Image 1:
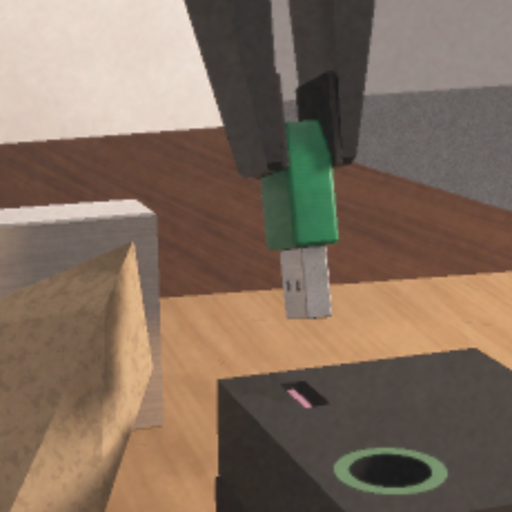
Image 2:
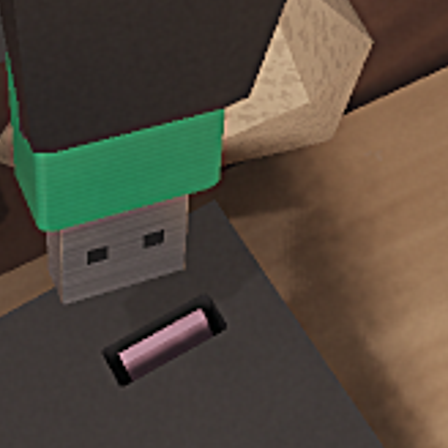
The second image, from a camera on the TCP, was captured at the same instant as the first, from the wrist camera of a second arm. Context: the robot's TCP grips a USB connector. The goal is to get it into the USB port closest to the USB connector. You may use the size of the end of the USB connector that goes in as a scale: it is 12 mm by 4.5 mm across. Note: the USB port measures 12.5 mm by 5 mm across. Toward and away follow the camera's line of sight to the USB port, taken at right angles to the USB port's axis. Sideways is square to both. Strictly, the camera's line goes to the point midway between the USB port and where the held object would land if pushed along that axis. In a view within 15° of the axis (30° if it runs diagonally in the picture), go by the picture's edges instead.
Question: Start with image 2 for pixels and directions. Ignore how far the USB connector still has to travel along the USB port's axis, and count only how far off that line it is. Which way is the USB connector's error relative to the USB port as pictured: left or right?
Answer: Left

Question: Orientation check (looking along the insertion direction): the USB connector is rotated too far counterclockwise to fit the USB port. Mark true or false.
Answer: False

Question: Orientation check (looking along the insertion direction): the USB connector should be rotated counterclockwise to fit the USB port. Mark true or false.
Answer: True

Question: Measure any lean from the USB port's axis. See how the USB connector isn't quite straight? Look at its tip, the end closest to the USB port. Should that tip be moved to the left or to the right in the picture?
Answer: Right

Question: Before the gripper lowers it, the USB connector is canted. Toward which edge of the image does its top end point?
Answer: Right

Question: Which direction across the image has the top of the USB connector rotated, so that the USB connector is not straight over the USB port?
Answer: Right
